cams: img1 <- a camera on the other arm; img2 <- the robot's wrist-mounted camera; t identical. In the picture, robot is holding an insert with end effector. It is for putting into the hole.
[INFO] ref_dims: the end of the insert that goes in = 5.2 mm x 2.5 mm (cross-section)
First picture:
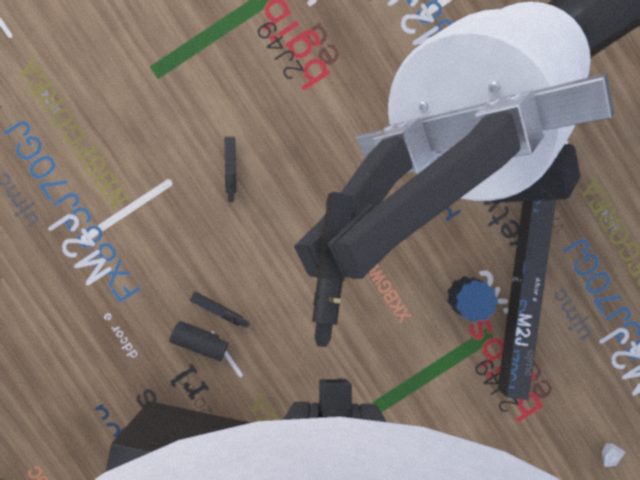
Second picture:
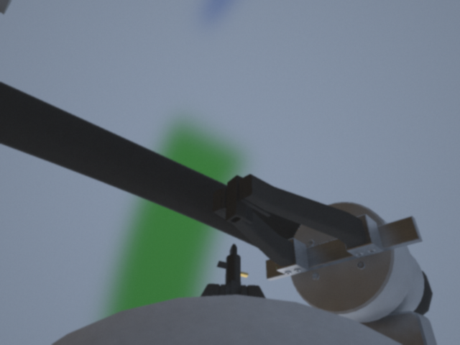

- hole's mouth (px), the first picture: (335, 381)
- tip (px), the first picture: (321, 346)
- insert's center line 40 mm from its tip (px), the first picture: (337, 218)
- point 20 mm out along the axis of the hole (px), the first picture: (336, 316)
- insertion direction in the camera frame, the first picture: [-0.01, 1.00, -0.06]
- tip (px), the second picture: (233, 245)
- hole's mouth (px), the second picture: (235, 219)
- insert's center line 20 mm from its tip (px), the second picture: (232, 283)
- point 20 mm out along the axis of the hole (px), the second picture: (234, 258)
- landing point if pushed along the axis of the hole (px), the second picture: (234, 225)
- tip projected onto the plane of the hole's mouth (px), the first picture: (321, 383)
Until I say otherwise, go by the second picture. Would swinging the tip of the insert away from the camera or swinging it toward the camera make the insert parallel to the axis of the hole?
toward
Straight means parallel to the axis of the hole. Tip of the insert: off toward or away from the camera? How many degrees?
Away, 8.3°
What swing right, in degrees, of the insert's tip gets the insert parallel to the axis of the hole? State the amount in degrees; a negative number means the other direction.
1.1
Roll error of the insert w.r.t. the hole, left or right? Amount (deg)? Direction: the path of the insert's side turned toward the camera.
left, 12.3°
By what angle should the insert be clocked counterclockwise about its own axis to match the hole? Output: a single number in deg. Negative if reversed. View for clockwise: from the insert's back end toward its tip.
-12.3
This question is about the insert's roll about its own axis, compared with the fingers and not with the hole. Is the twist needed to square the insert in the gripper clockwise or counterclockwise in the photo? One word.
counterclockwise
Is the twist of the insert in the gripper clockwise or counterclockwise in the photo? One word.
clockwise
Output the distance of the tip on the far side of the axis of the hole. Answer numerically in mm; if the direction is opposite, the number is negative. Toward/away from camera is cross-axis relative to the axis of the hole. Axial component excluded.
5.7
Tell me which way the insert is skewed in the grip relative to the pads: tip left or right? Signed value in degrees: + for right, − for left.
-0.9
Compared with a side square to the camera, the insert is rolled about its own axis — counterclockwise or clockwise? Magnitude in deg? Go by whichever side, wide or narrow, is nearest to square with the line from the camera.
Hard to tell from this view: probably between 50.0° clockwise and 5.0° clockwise. A closer look or another angle would help.
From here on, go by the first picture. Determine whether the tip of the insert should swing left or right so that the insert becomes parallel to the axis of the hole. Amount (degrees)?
right, 6.5°
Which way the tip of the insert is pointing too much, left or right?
It points too much to the left.
